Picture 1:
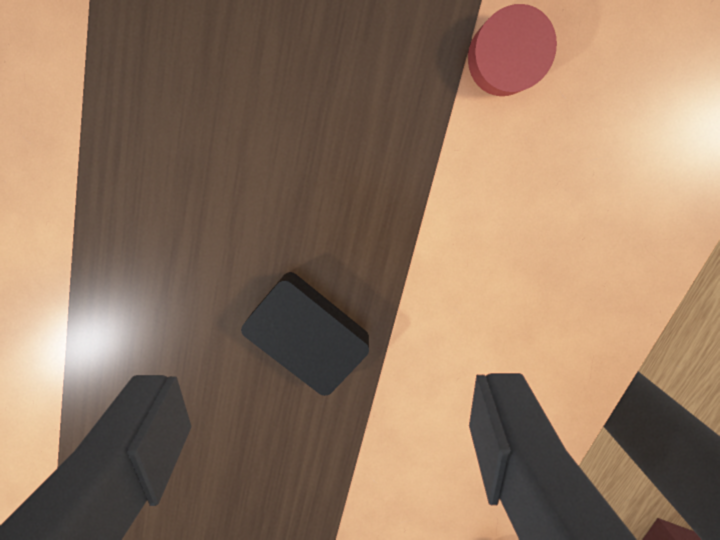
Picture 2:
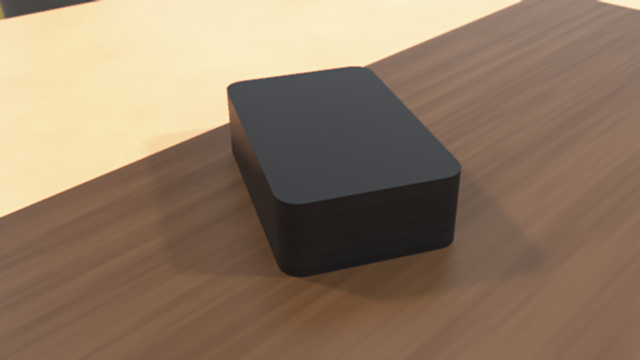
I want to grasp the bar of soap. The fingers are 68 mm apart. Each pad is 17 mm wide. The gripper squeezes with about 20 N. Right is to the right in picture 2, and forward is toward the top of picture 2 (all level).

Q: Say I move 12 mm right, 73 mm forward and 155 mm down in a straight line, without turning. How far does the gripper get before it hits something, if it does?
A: All the way
